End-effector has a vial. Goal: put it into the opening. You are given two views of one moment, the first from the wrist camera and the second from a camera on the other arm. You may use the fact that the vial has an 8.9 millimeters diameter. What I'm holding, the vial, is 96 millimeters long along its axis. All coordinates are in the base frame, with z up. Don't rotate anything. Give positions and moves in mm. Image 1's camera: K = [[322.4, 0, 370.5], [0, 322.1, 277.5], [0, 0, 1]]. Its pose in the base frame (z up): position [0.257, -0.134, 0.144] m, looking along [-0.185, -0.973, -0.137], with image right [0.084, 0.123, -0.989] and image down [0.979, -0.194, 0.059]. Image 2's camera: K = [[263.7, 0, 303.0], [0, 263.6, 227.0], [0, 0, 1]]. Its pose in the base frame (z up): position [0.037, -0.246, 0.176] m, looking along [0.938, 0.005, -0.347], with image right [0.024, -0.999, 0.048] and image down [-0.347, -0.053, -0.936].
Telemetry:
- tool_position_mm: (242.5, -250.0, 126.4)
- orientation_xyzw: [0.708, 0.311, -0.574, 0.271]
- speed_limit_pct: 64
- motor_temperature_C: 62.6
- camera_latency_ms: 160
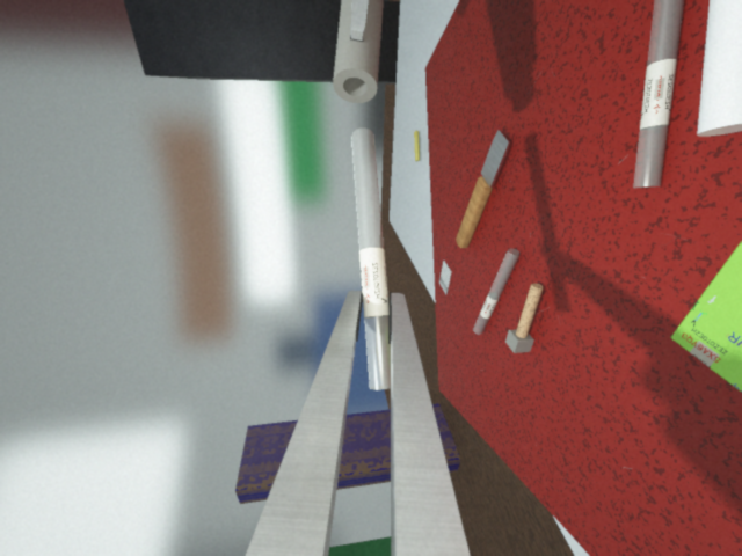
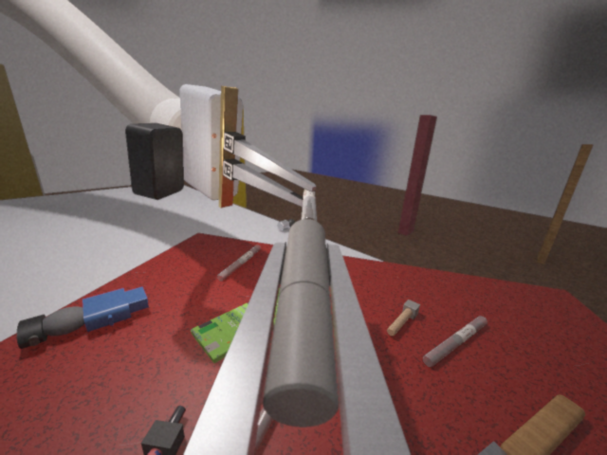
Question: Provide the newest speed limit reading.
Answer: 64%
